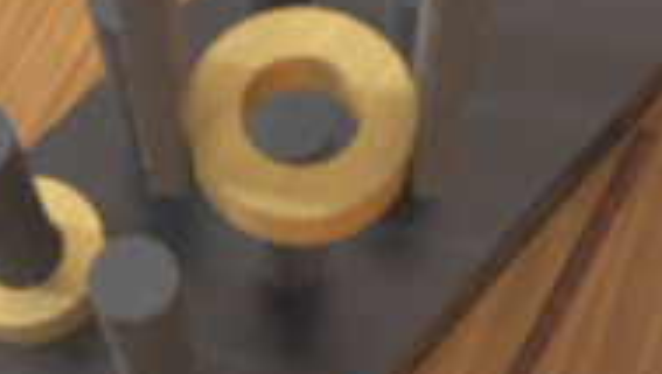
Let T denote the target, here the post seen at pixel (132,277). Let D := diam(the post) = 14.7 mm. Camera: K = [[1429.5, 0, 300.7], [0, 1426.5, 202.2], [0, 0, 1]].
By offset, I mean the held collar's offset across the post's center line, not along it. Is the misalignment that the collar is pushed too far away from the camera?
Yes
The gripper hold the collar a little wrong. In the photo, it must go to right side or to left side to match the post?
Left side
